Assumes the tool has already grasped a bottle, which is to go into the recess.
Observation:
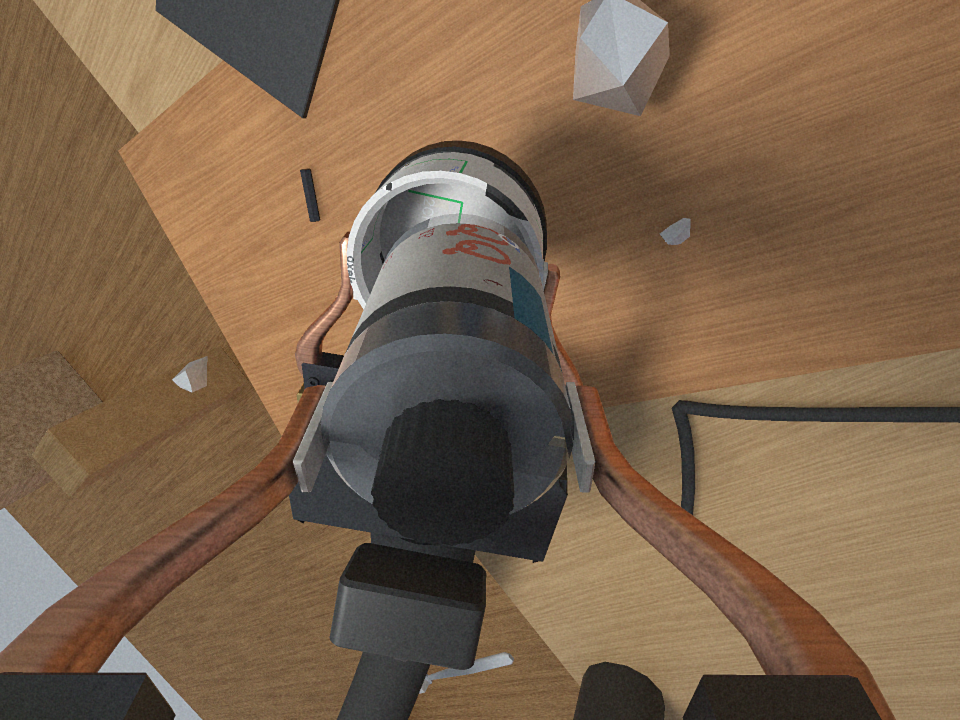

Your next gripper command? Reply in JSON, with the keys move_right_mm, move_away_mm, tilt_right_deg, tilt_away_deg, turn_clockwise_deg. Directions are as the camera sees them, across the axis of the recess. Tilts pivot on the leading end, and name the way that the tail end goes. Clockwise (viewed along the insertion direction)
{"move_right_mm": -6.6, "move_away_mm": 2.5, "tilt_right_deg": -5, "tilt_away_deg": 2, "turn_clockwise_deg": 0}
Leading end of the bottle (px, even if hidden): [460, 290]
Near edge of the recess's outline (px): [471, 191]
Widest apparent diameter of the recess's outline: 175 px
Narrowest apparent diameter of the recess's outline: 157 px
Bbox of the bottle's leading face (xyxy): [388, 218, 533, 351]
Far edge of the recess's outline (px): [421, 342]
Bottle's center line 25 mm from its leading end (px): [457, 332]
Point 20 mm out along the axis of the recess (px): [432, 301]
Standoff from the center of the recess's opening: 1.21 cm
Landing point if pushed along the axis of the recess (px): [465, 274]
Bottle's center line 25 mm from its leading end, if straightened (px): [448, 332]
